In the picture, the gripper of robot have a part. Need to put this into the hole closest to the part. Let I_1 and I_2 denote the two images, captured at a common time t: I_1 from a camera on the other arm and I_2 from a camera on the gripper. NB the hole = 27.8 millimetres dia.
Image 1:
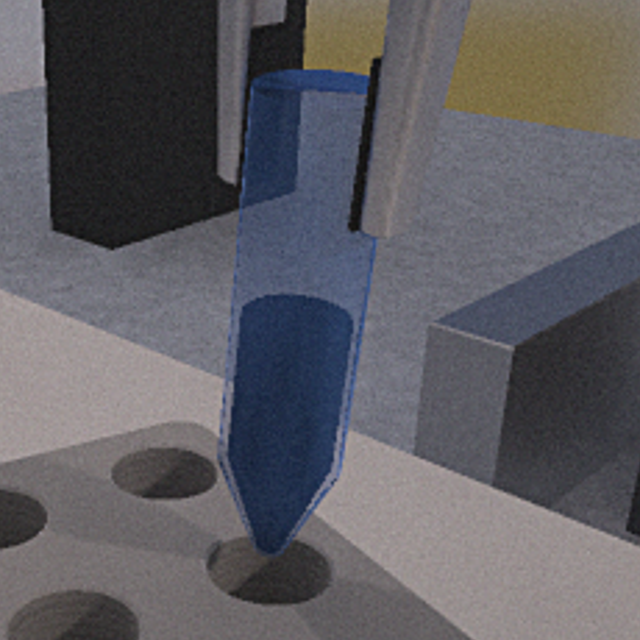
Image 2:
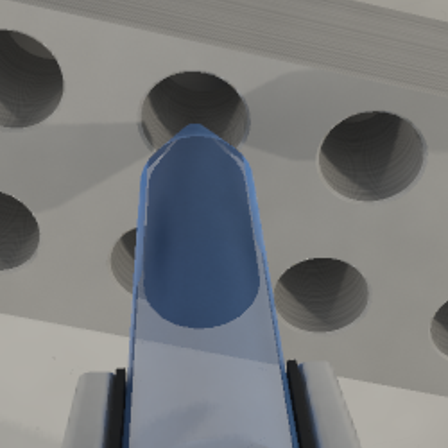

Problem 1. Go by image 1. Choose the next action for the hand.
Swing the part's tail end 3° to the left and 4° away from the viewer, pivoting on its leading end. Shift the part 1.0 mm away from the viewer. Then push it straight in.
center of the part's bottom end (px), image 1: (268, 548)
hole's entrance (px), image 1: (268, 565)
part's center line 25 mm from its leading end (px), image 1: (279, 454)
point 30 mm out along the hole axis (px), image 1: (275, 448)
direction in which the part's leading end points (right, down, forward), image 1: [-0.02, 0.87, 0.50]
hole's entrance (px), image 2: (193, 121)
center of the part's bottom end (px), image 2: (194, 134)
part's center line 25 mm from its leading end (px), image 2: (197, 189)
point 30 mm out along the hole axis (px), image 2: (186, 184)
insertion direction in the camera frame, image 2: [0.01, -0.43, 0.90]
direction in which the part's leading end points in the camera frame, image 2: [-0.07, -0.44, 0.90]
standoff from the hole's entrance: 5.2 mm
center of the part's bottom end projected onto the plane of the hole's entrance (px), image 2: (195, 124)
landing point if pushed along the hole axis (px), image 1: (267, 567)
